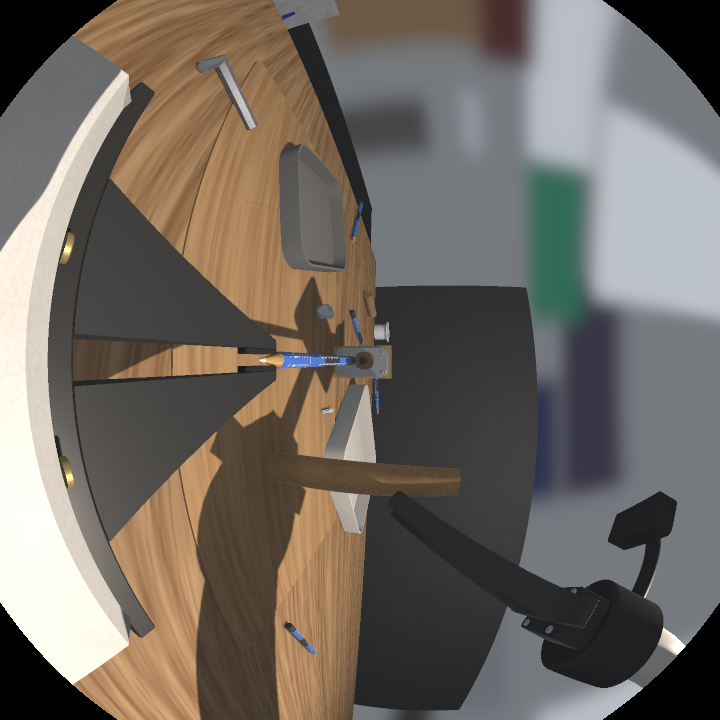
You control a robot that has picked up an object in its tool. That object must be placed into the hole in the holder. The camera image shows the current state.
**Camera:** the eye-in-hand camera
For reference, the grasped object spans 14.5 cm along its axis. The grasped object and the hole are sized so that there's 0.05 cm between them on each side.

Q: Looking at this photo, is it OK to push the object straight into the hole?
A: Yes. It's lined up and straight, so guide it straight in.
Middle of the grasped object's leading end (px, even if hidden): (352, 360)
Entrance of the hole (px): (362, 360)
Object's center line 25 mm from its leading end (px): (344, 360)
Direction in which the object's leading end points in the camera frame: [0.22, 0.00, 0.98]
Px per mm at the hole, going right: 0.9
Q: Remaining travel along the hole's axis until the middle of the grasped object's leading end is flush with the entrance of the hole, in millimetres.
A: Unclear when looking along the axis: probably 21 to 50 mm. A look from the side would help.
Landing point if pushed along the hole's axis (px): (362, 360)
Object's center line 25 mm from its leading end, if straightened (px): (344, 360)
